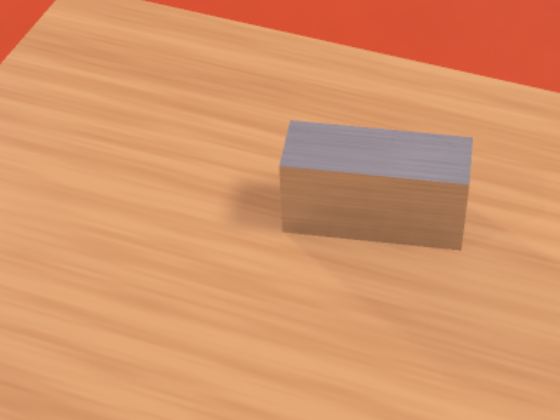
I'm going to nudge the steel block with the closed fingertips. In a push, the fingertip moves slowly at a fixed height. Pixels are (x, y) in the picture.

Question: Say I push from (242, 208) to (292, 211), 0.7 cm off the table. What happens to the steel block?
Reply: It slides along with almost no turn.
